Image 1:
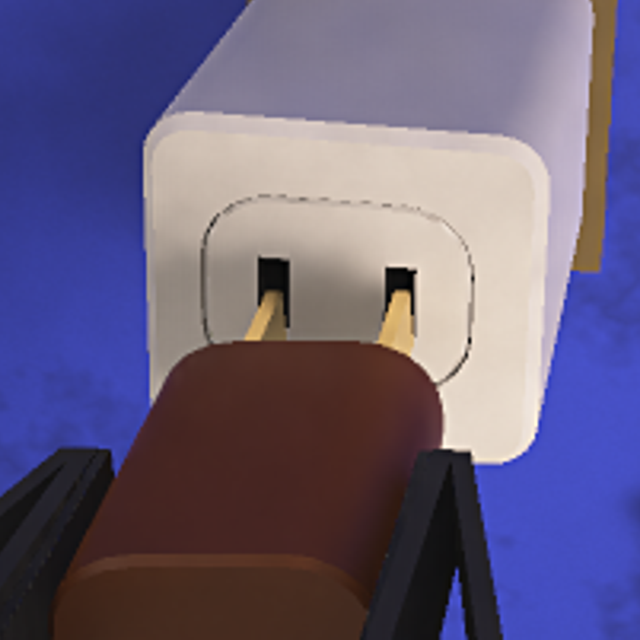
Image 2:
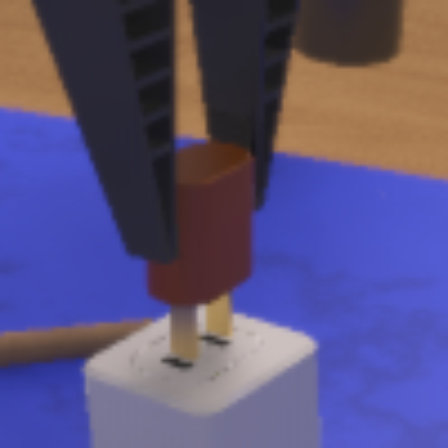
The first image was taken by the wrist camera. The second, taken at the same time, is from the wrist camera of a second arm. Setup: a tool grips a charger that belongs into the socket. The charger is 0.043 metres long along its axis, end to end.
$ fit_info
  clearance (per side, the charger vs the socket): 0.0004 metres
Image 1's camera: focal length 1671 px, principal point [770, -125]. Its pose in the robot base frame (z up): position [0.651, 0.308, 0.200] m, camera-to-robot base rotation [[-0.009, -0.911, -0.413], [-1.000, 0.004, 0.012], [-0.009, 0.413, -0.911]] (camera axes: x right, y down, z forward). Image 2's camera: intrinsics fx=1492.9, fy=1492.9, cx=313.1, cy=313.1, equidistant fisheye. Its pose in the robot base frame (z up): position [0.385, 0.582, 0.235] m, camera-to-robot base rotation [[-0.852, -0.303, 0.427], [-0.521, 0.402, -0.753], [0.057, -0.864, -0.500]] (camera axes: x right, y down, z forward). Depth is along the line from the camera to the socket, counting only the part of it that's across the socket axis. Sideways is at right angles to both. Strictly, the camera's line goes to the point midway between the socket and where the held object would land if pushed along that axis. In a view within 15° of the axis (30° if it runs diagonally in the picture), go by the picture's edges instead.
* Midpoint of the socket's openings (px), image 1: [337, 297]
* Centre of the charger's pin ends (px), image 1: [341, 316]
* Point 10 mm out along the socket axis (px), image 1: [311, 354]
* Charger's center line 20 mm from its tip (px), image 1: [291, 449]
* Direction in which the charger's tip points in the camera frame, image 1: [-0.02, -0.34, 0.94]
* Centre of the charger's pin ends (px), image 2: [202, 345]
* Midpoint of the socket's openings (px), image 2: [196, 351]
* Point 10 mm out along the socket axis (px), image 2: [193, 310]
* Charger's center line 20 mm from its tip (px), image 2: [200, 262]
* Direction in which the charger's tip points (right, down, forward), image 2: [-0.01, 0.89, 0.45]
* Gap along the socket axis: 1 mm
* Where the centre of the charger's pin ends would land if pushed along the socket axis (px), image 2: [203, 351]
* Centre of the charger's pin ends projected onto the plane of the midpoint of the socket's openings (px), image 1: [345, 308]
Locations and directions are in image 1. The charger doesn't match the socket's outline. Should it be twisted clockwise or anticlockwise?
clockwise
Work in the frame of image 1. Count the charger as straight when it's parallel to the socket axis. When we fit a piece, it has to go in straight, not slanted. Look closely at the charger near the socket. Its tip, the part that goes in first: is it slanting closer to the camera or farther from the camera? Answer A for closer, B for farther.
A
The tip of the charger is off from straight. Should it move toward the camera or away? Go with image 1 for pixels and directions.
away
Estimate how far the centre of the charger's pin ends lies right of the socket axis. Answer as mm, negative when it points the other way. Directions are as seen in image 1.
+1
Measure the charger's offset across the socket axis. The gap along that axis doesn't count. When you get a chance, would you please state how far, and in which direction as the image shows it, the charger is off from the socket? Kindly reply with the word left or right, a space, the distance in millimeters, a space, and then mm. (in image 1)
right 1 mm
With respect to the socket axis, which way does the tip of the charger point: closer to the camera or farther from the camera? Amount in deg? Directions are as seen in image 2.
0.8° farther
